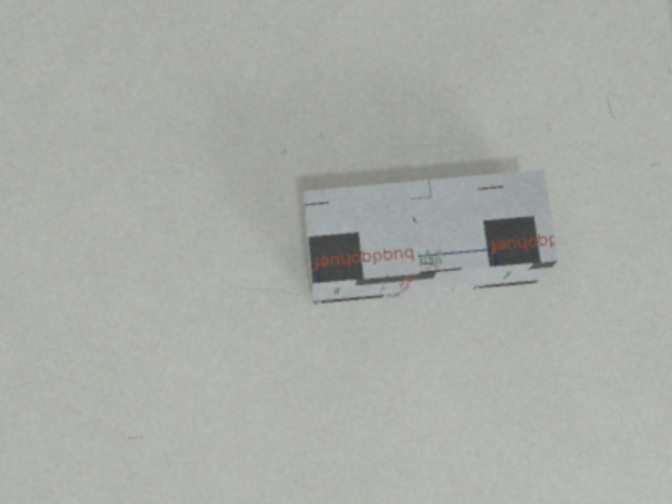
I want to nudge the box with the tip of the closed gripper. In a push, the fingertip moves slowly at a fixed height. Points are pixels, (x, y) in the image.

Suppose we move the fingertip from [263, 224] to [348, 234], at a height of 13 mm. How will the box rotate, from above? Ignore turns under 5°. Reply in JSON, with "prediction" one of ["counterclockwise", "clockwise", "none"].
{"prediction": "none"}
